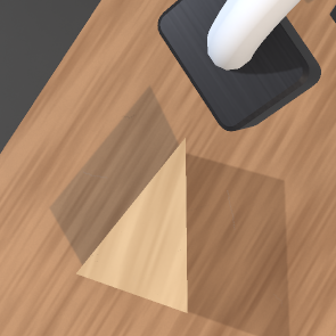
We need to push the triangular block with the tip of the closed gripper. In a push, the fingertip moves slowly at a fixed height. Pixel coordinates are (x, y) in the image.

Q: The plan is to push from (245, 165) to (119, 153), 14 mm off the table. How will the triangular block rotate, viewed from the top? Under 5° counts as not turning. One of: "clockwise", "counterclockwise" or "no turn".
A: counterclockwise
